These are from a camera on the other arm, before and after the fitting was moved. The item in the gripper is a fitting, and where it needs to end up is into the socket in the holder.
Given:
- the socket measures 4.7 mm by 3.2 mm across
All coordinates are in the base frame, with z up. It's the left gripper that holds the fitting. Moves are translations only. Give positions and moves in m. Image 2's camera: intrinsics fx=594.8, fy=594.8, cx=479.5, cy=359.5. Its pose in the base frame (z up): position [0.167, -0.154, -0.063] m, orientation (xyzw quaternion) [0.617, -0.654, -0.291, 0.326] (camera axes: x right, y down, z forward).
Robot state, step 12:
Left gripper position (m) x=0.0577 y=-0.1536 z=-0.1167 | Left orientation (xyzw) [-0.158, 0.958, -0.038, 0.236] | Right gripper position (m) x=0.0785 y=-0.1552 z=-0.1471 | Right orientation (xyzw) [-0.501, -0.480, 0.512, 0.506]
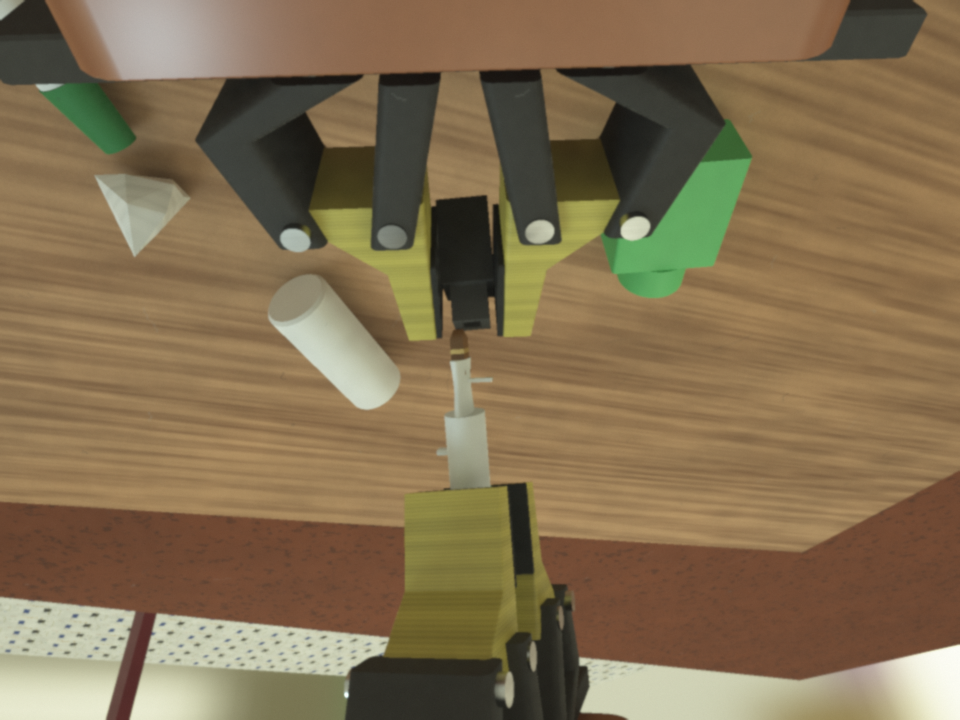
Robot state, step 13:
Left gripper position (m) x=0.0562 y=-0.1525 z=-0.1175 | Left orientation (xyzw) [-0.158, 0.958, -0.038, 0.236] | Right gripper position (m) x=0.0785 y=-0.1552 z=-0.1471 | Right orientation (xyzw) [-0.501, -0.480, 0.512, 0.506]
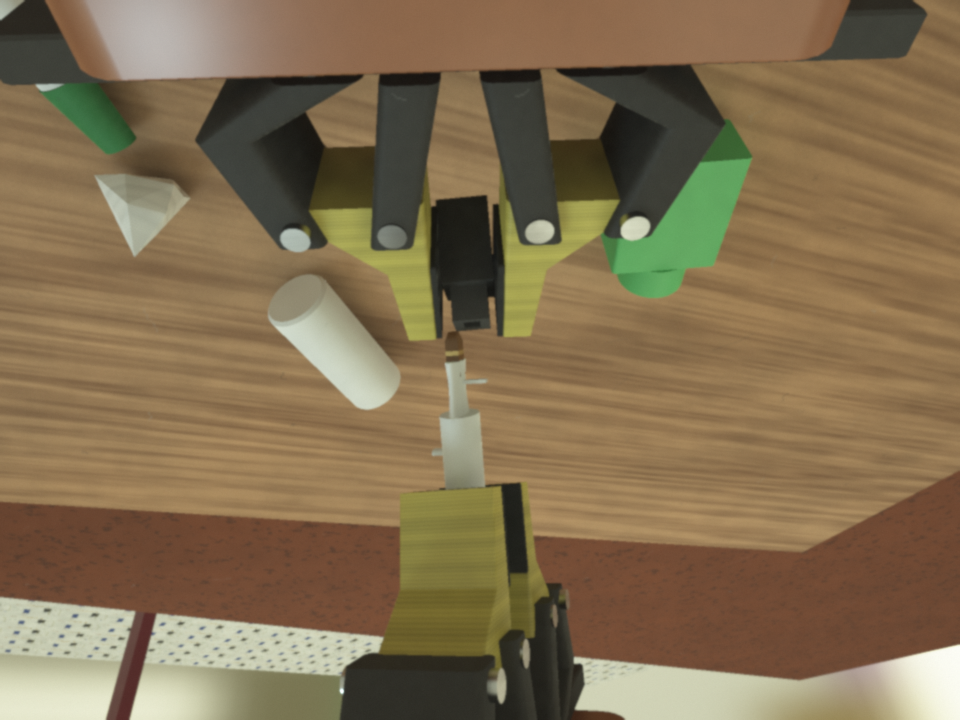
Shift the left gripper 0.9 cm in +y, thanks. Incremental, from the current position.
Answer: x=0.0000 y=0.0090 z=0.0000
